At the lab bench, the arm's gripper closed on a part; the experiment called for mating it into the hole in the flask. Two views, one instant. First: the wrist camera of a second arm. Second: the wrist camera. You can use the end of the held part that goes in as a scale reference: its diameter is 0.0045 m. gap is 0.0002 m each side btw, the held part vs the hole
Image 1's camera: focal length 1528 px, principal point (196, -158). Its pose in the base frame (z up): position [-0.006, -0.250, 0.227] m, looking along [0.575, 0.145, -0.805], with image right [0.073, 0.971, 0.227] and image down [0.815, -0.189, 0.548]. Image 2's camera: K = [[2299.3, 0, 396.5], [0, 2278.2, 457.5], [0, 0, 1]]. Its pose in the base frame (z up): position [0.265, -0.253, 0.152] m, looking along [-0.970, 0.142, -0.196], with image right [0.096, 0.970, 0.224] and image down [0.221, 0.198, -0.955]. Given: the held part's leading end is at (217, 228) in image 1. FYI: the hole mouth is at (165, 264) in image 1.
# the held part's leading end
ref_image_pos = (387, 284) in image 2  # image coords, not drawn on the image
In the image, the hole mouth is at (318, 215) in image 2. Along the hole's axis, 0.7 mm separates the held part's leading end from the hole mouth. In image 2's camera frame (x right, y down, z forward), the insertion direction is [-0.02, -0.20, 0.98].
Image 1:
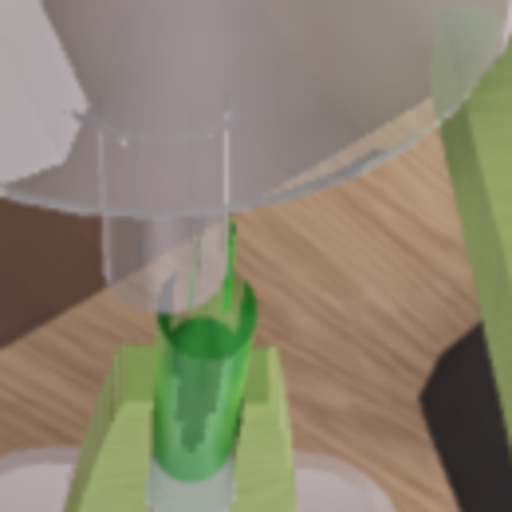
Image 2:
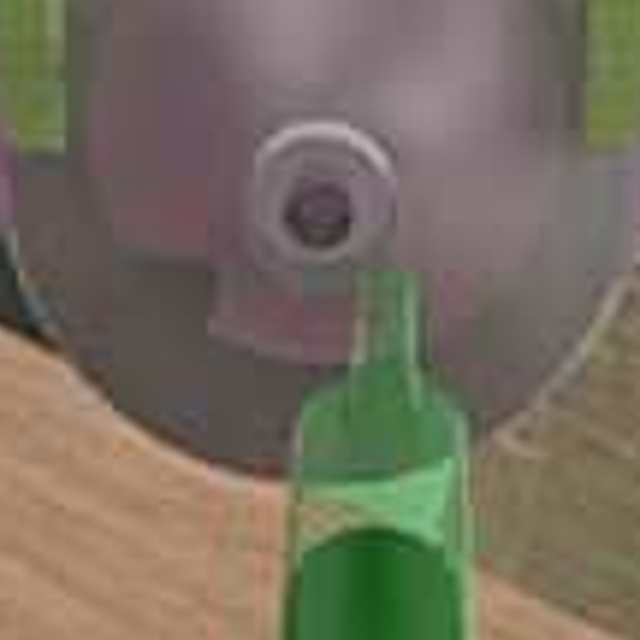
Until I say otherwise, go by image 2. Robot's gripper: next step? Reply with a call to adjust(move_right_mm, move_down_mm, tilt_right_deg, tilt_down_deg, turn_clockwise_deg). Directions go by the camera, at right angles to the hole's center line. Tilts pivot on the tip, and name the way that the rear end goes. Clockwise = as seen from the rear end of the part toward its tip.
adjust(-4.8, -4.8, 2, -20, 0)
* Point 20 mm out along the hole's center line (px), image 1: (167, 402)
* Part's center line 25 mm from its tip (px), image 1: (206, 319)
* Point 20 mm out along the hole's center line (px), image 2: (315, 246)
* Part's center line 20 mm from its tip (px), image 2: (381, 429)
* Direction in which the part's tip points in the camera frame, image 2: [0.01, -0.52, 0.85]
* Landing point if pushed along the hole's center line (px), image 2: (387, 283)
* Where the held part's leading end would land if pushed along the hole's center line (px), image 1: (217, 223)

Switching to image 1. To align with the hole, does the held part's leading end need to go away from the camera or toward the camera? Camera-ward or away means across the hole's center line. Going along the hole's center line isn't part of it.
Toward

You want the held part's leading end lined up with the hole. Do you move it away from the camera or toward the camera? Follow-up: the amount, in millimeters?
4.8 mm toward
